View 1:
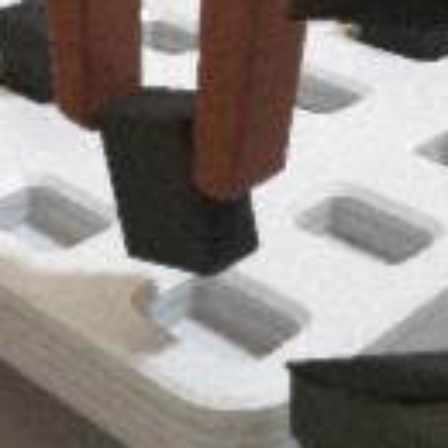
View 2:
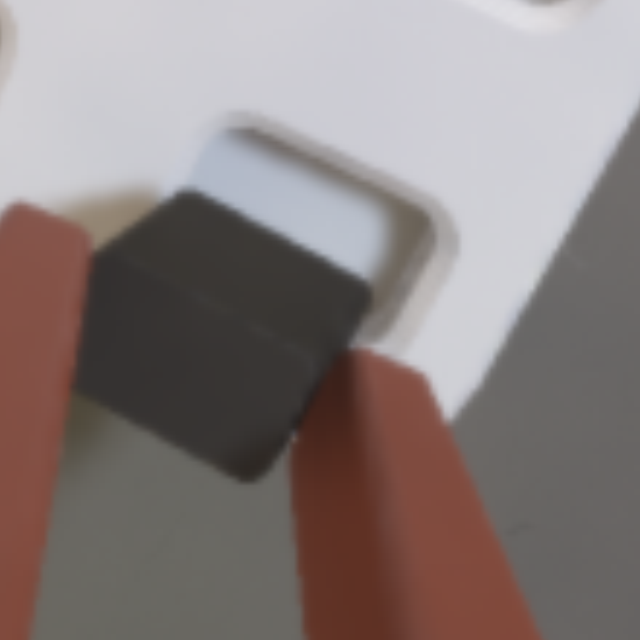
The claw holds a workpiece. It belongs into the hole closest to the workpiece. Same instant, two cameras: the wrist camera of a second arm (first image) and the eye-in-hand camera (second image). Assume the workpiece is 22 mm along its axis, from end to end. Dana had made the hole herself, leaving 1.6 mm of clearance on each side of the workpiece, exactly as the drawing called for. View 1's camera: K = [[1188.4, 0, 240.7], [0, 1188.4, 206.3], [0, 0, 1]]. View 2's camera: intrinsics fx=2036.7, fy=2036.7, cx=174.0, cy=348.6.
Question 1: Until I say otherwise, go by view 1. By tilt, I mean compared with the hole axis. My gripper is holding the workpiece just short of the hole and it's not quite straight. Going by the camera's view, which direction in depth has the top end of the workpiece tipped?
Away from the camera

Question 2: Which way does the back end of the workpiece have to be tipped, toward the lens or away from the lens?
Toward the lens

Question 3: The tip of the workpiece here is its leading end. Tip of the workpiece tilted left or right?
Right

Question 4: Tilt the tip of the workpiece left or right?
Left

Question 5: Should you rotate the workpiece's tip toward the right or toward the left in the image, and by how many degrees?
Toward the left, 9°

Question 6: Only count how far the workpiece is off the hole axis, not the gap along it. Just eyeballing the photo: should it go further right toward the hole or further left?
It should go further right.
